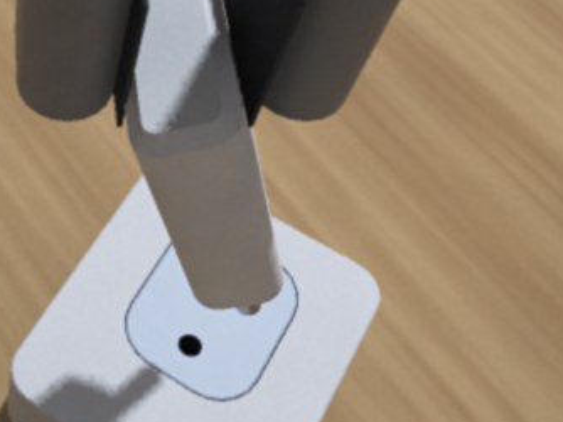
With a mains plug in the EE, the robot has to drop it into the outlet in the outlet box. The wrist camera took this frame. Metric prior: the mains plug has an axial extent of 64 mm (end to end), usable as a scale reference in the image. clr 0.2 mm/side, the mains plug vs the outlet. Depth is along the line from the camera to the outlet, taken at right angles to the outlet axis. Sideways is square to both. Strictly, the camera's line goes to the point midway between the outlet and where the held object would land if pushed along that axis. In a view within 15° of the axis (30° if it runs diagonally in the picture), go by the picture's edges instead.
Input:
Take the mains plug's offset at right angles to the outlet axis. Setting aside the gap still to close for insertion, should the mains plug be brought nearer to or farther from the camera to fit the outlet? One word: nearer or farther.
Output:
farther
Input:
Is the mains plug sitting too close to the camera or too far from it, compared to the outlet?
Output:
Too close
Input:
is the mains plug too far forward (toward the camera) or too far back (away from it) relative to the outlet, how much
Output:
too far forward, 4.1 mm
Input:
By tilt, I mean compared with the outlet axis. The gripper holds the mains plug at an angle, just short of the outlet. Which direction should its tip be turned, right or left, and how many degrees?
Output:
Left, 19 degrees
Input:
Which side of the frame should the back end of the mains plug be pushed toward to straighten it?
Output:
Right
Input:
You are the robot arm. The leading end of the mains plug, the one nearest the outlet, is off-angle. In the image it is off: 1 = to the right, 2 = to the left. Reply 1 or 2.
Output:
1
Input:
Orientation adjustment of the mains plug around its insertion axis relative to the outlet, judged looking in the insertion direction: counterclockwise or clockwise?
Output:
clockwise
